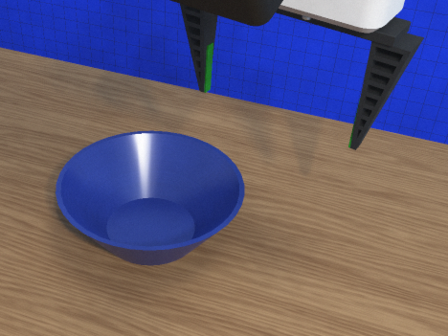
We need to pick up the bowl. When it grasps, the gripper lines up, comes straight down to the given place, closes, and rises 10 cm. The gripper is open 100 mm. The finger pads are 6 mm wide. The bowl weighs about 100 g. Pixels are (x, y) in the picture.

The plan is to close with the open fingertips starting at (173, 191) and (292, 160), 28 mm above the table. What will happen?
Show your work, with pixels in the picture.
Way in: clear.
The fingers overlap it by 16 mm from their tips.
Width at the pads: 15 mm
Once gripped, the pads press on it about 25° from head-on.
Weight: about 100 g
Center of mass: (150, 210), 57 mm horizontally from the middle of where it's gripped
That's more twist than the pads can resist.
Answer: It swings in the fingers, since they grip too far from its center of mass.
